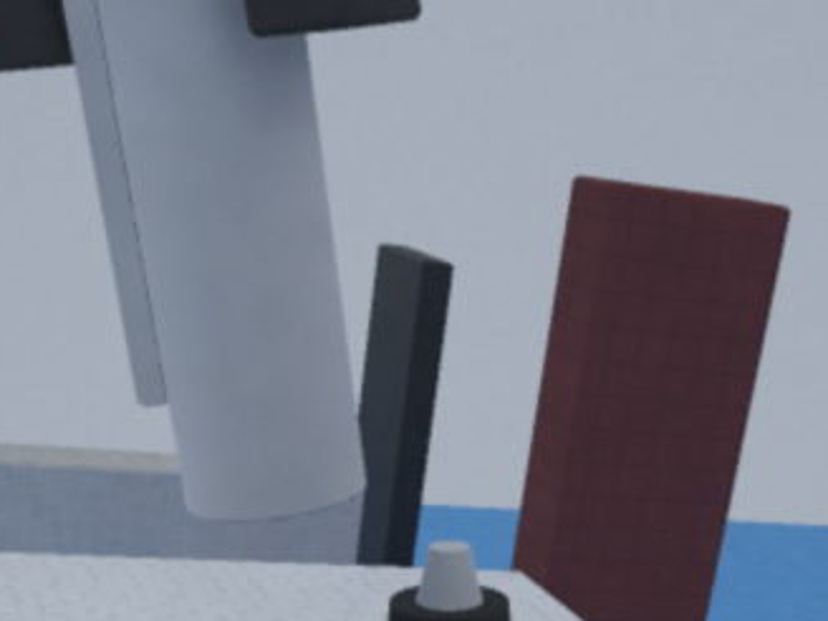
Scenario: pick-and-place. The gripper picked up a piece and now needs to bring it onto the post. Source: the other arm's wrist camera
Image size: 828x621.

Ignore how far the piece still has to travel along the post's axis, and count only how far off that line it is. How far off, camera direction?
2.6 mm too close to the camera.
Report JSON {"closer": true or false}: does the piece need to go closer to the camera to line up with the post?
{"closer": false}
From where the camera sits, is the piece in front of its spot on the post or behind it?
in front
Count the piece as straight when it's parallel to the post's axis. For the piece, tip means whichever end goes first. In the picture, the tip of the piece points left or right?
right
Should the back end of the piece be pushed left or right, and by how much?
Right, 6°
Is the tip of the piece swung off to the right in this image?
Yes.
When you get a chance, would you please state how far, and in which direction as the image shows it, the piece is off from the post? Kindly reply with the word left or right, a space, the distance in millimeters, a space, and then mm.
left 15.1 mm
